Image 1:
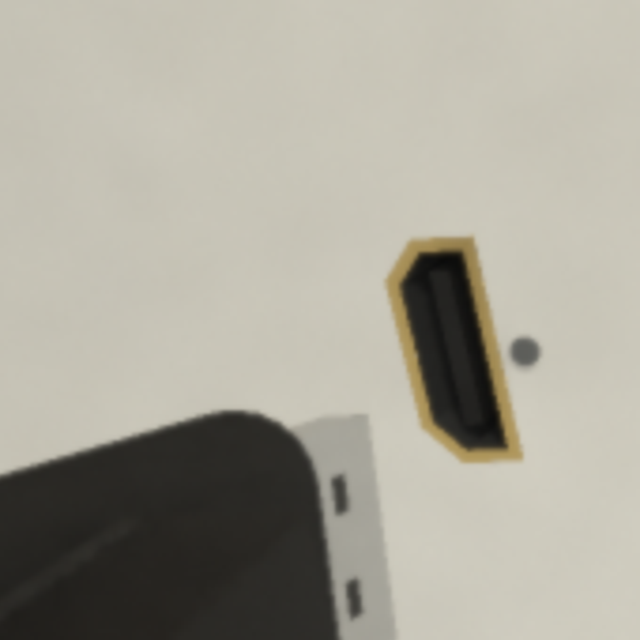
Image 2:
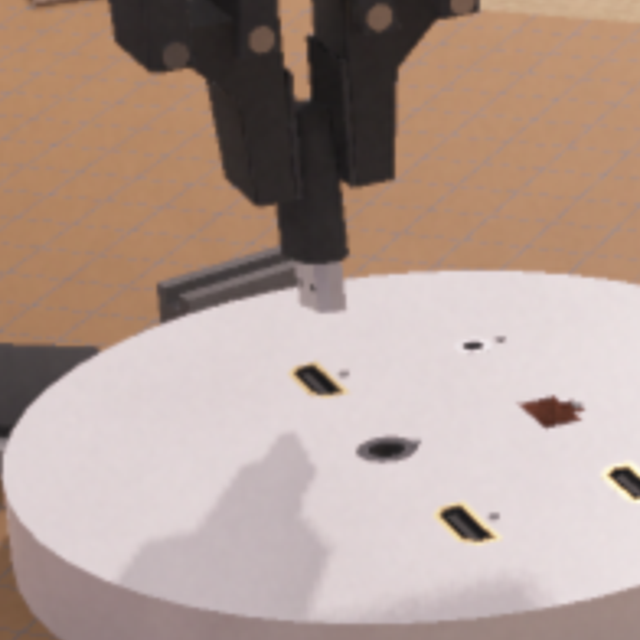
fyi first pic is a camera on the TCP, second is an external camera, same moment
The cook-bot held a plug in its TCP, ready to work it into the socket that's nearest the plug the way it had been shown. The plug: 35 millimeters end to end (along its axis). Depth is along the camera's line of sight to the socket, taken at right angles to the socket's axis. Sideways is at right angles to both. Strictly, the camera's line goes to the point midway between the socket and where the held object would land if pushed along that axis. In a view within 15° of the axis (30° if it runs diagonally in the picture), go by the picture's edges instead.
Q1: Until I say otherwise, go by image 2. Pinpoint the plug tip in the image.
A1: (321, 307)

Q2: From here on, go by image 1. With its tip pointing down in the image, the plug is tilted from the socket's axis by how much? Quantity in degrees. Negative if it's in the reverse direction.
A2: 8.7

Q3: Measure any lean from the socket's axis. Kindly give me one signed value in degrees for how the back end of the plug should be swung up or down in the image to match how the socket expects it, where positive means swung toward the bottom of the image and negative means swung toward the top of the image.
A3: +8.7°

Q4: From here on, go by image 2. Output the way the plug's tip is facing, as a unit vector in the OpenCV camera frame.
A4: [0.11, 0.97, 0.23]

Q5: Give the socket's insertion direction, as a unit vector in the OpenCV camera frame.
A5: [0.07, 0.90, 0.42]

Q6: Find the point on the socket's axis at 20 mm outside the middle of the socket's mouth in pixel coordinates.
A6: (307, 275)

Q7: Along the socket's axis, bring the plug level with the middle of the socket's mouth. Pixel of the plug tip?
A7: (327, 391)

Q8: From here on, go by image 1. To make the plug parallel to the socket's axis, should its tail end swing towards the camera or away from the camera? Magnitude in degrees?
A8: away, 7.8°

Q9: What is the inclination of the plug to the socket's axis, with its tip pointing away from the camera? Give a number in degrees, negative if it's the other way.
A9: 7.8

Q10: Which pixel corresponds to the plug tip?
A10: (348, 529)

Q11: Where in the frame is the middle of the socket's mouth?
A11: (451, 353)

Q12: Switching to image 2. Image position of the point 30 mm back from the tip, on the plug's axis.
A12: (301, 136)

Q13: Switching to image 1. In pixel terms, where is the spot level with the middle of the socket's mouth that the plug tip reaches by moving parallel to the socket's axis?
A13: (470, 426)

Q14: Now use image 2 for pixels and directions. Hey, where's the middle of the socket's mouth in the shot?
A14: (316, 381)

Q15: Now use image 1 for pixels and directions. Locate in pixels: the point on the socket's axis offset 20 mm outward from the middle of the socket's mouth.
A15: (286, 474)

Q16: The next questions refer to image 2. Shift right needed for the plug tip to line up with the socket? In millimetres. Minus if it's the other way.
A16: -1.9

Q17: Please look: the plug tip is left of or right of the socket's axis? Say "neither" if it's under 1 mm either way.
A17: right
